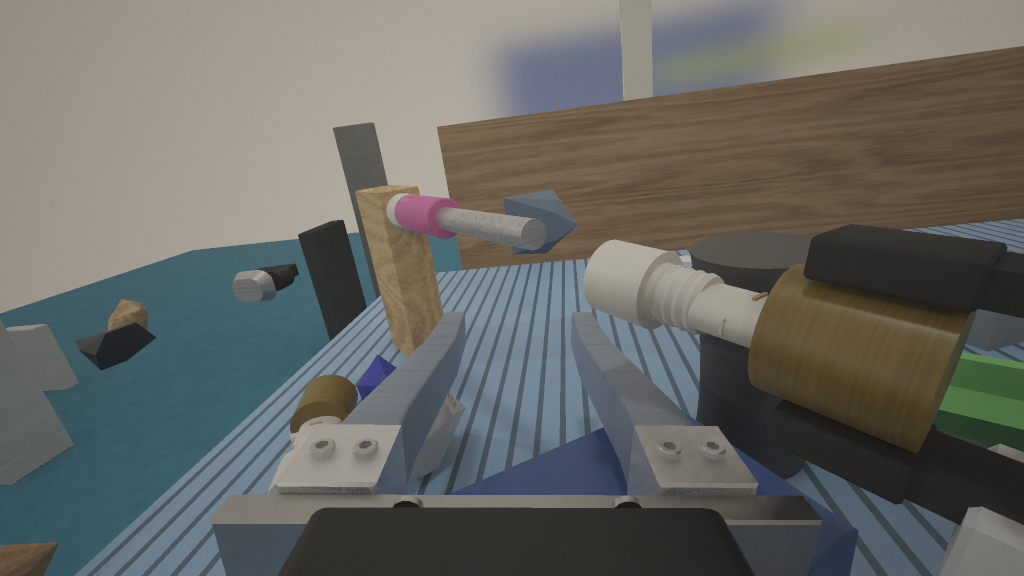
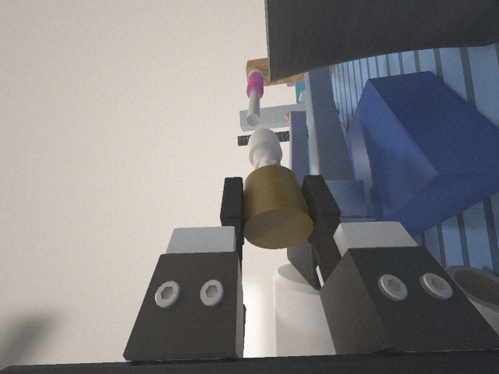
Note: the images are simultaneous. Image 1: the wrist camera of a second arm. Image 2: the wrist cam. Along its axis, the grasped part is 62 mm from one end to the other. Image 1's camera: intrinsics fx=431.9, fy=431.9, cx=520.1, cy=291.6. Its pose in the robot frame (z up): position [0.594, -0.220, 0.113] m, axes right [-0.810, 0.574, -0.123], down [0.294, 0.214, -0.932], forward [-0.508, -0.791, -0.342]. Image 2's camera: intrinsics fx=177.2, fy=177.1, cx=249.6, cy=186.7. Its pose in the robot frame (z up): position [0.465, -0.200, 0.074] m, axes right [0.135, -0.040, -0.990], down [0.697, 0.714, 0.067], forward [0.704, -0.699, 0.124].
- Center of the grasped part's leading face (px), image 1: x=607, y=275
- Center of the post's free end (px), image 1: x=534, y=234
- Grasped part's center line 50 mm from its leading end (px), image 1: x=847, y=347
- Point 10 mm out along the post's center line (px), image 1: x=555, y=238
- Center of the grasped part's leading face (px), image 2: x=263, y=142
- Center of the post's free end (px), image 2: x=253, y=120
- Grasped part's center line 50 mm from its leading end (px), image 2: x=273, y=204
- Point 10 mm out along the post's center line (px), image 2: x=252, y=126
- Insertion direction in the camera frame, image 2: [0.04, -0.71, 0.70]
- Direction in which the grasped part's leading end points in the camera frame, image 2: [-0.02, -0.66, 0.75]
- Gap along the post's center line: 29.9 mm
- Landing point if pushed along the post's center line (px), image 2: x=262, y=120
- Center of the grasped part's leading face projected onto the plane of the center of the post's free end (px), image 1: x=534, y=257

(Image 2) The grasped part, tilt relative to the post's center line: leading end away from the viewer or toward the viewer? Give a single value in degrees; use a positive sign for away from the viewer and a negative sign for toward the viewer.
+4

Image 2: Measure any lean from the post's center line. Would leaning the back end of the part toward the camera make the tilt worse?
Yes

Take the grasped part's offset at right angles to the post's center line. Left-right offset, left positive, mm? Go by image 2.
-6.7 mm

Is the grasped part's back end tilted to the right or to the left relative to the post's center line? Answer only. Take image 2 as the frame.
Right

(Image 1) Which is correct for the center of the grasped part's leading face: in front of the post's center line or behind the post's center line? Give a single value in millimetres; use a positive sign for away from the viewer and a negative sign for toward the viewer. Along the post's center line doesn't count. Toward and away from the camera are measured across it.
+2.1

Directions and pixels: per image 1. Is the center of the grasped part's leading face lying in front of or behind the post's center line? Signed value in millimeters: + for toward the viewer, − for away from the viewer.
-2.1
